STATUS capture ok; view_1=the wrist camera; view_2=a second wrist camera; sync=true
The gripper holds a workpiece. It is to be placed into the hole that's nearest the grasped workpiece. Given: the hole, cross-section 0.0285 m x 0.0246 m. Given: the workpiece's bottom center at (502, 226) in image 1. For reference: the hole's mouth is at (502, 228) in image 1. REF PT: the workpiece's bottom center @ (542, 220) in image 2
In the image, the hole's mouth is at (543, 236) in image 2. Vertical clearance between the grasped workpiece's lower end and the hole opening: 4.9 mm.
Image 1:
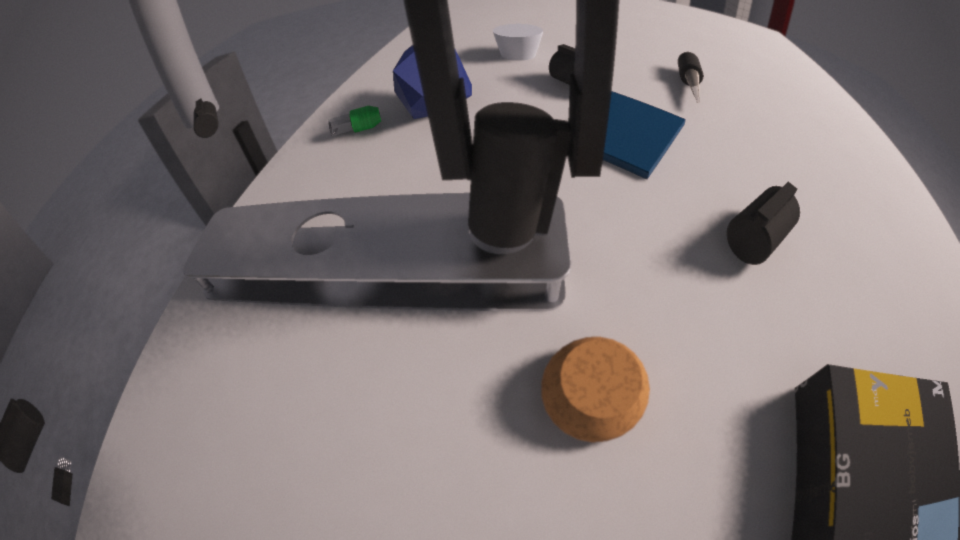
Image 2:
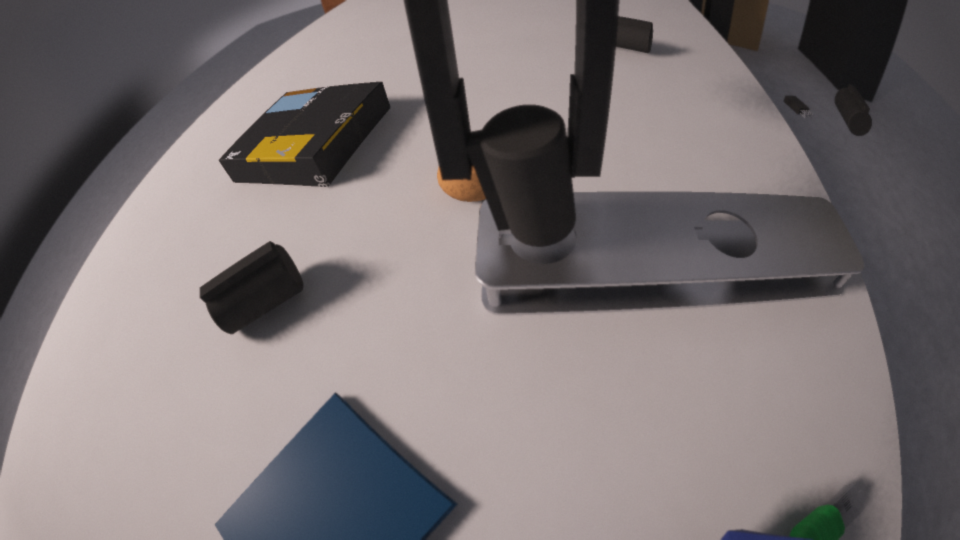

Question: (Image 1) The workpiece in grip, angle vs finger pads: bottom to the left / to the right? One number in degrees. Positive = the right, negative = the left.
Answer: -9
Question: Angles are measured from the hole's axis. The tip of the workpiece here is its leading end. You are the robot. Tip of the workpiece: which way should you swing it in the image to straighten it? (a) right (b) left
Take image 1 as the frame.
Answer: a
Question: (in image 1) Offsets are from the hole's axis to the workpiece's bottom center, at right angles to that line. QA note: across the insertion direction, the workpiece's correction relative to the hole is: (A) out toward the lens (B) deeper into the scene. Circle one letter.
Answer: B
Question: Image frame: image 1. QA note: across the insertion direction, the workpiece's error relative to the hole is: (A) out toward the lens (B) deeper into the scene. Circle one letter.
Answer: A
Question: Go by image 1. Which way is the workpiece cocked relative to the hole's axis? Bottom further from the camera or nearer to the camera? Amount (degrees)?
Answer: nearer, 4 degrees
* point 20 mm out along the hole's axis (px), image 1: (500, 187)
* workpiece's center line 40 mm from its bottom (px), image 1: (516, 125)
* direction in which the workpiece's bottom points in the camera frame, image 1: [-0.07, 0.66, 0.75]
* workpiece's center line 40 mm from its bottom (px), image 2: (522, 134)
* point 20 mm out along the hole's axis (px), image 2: (542, 196)
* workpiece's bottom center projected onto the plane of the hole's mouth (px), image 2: (542, 229)
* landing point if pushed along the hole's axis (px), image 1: (502, 235)
